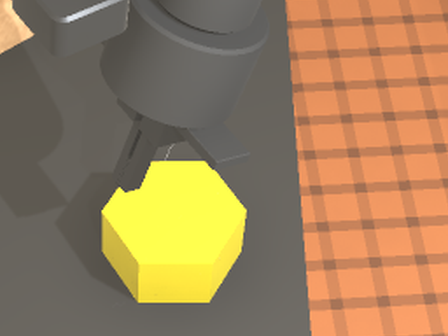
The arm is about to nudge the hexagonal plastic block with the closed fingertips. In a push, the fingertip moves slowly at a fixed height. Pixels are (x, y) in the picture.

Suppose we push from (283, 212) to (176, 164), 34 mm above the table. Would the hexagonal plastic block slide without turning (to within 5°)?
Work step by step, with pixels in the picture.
In the picture, it goes mostly left.
The center of mass is at (173, 231). Projected to the push's height, it's at (173, 215).
The push's line passes above the center of mass.
Pushing left, above the center of mass, turns it counterclockwise.
Answer: No.
